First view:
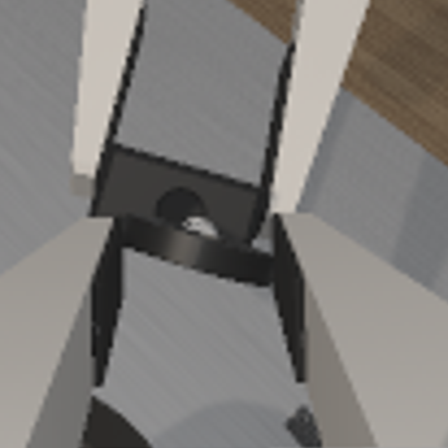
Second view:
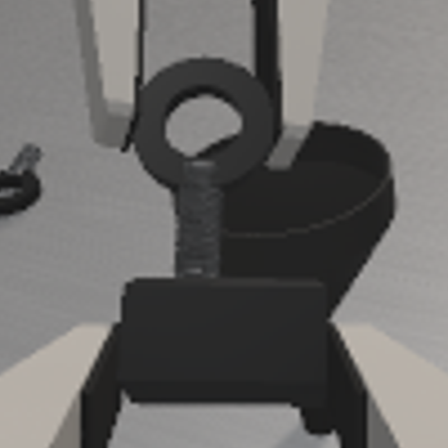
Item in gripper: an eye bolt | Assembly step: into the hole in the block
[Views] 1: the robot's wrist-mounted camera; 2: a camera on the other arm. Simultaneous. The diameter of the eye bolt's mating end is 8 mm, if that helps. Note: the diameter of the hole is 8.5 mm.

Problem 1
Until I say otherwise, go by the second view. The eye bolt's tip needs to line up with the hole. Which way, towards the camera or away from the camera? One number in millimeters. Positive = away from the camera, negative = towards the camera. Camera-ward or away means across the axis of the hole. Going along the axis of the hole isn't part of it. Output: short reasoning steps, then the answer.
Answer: Tip at (196, 281), hole at (221, 292)
Gap along the axis ≈ 2.8 mm
Pushed straight in, it lands at (195, 298)
Its miss has a component of 6.5 px away from the camera
Scale that way ≈ 1.72 px/mm
Offset = 6.5 / 1.72 = 3.8 mm
So: -3.8

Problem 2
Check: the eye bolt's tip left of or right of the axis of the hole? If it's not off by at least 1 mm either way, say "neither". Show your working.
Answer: Tip at (196, 281), hole at (221, 292)
Gap along the axis ≈ 2.8 mm
Pushed straight in, it lands at (195, 298)
Its miss has a component of 25.2 px left
Scale that way ≈ 6.1 px/mm
Offset = 25.2 / 6.1 = 4.1 mm
So: left
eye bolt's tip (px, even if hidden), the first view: (197, 239)
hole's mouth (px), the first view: (180, 214)
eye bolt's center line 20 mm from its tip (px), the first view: (197, 246)
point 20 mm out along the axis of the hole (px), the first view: (178, 218)
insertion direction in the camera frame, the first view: [-0.01, 0.16, 0.99]
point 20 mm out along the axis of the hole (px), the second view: (224, 178)
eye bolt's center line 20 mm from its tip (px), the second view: (201, 170)
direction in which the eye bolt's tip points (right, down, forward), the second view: [-0.02, 0.90, -0.44]
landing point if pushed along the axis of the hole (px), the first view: (197, 239)

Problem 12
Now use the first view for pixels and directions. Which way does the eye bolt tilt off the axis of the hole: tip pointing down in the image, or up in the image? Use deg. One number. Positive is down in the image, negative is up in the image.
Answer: 0

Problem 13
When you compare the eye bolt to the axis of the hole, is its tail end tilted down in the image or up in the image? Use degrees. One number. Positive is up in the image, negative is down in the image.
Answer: 0
